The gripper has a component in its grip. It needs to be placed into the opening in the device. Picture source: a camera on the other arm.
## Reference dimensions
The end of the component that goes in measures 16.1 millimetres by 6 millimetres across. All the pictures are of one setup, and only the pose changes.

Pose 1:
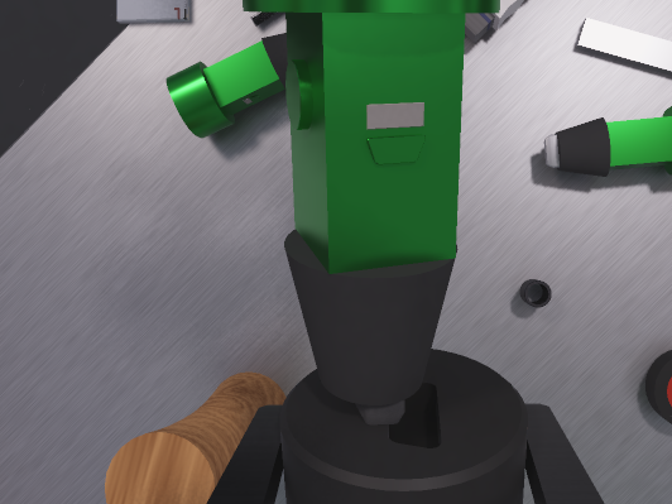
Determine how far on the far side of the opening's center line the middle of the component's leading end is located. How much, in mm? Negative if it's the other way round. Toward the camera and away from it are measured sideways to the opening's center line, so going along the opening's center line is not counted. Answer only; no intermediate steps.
3
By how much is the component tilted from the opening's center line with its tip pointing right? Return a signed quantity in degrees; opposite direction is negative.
-1
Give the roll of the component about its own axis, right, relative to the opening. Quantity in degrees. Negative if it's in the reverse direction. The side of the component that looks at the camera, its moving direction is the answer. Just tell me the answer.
21
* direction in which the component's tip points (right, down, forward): [-0.01, 0.94, 0.33]
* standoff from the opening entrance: 0 mm

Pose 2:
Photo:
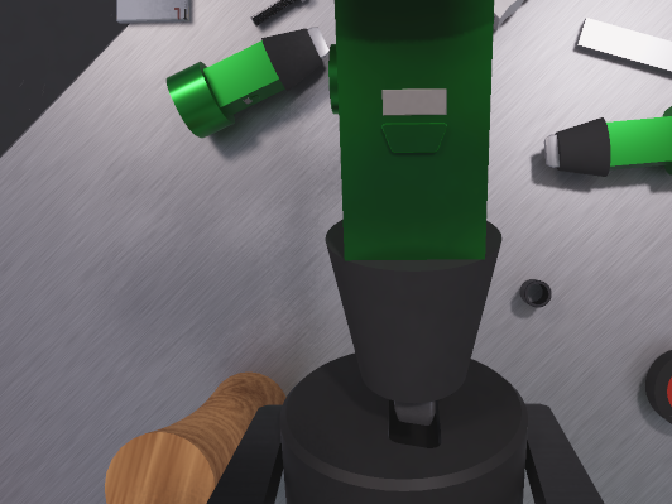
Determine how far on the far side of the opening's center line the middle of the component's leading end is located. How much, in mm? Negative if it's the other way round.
0
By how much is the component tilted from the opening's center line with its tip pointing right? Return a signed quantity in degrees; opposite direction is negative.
0
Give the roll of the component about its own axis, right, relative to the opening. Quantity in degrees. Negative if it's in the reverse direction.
0
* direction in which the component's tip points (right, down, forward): [0.01, 0.94, 0.34]
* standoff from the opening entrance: 2 mm

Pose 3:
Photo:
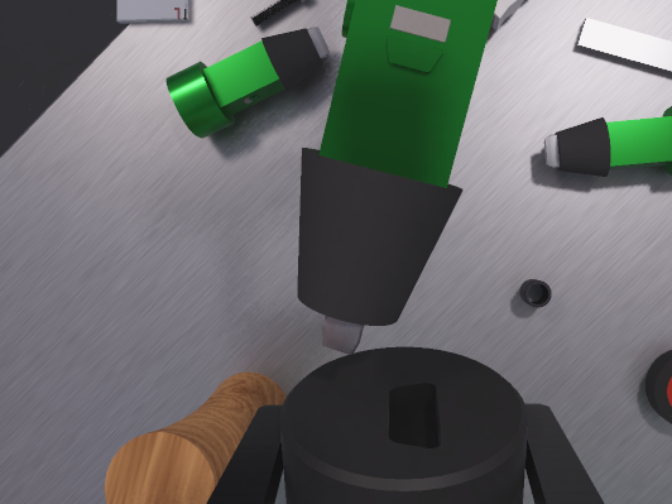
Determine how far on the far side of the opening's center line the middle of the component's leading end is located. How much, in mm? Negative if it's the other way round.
4
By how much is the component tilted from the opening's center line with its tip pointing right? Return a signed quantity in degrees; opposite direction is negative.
-16
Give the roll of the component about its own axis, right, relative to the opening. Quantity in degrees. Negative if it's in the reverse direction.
0
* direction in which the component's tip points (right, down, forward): [-0.25, 0.96, 0.15]
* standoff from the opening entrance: 11 mm

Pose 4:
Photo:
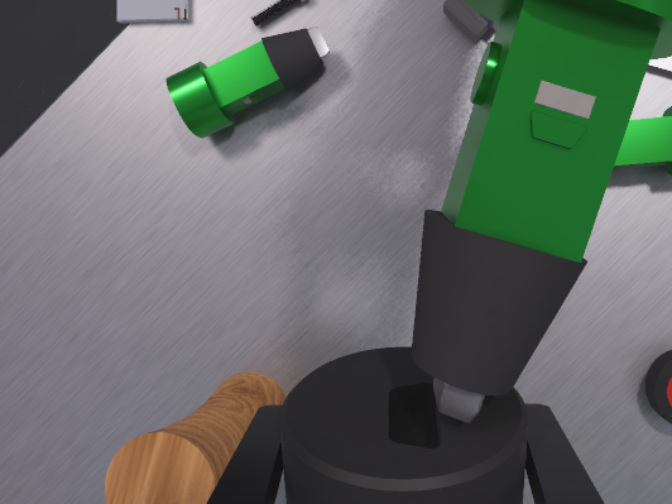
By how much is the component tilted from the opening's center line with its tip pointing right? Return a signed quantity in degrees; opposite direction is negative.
-16
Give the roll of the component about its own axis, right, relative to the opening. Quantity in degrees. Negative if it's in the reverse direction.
0
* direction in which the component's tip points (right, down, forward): [-0.28, 0.95, 0.14]
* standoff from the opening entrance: 2 mm

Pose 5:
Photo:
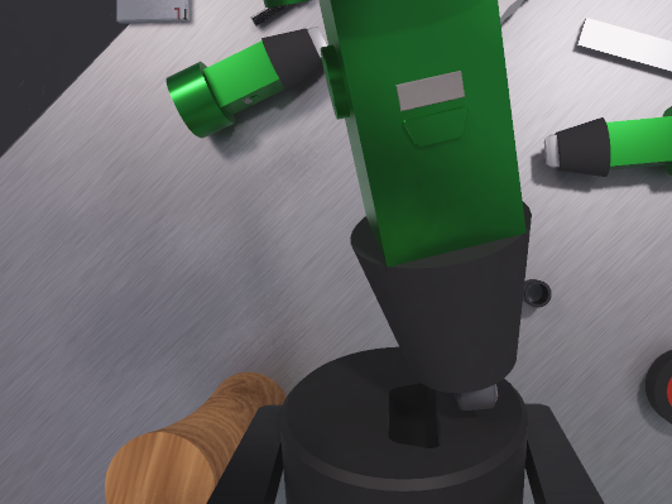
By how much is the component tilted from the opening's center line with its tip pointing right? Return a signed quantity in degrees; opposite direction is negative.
10
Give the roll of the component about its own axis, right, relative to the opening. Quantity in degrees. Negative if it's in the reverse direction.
10
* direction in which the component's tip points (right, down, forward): [0.19, 0.90, 0.38]
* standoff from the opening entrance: 5 mm

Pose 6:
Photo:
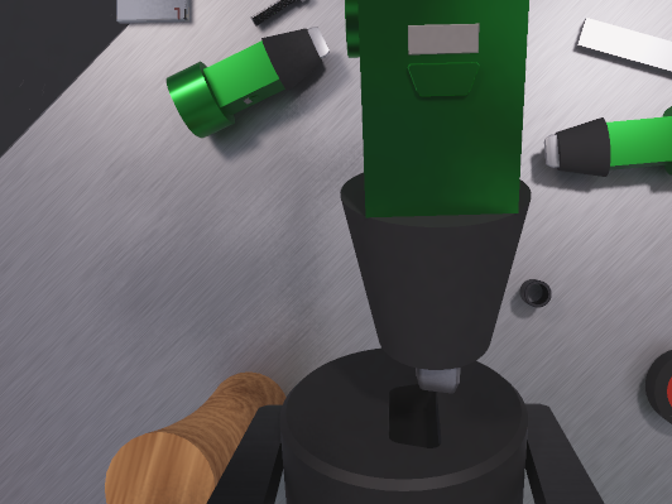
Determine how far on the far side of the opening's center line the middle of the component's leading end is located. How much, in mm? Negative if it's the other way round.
-3
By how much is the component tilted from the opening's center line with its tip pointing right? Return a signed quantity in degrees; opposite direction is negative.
0
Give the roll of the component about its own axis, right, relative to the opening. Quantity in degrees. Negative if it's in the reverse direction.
2
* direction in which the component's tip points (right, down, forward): [0.02, 0.93, 0.38]
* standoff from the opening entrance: 10 mm

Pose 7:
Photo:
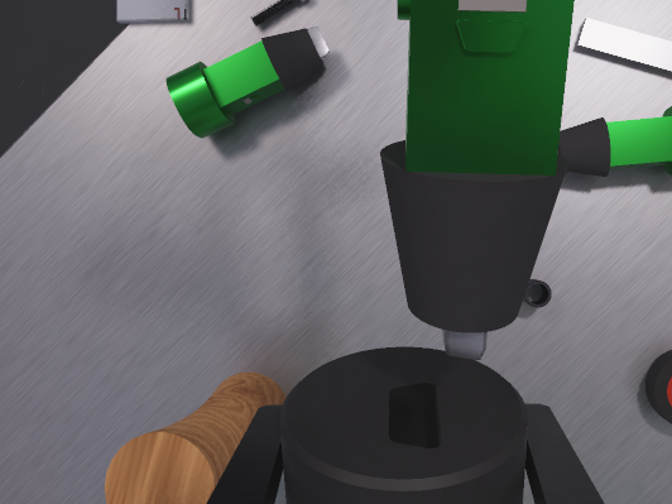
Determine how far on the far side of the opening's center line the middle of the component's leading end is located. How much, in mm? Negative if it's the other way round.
-1
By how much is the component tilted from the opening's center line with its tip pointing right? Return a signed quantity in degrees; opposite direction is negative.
-2
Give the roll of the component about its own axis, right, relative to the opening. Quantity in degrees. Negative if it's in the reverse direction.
0
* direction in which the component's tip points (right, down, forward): [-0.02, 0.94, 0.34]
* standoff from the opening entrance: 14 mm

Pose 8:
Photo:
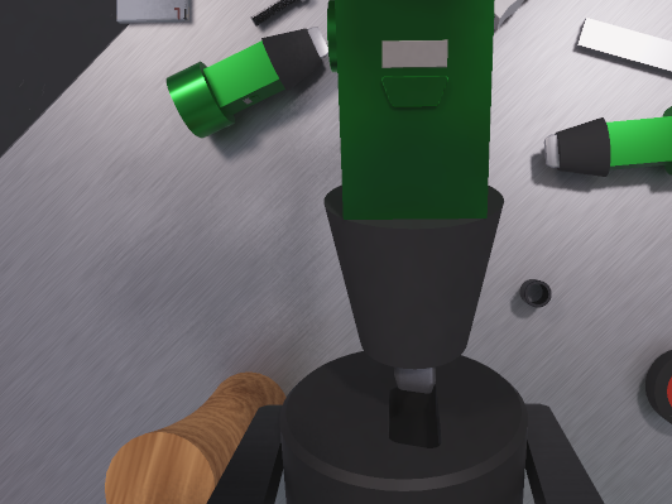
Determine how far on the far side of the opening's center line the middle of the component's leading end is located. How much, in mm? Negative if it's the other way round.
0
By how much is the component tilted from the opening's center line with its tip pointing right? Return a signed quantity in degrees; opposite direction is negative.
0
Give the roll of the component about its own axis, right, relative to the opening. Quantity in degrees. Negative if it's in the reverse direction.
0
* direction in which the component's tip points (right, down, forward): [0.01, 0.94, 0.34]
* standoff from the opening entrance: 8 mm
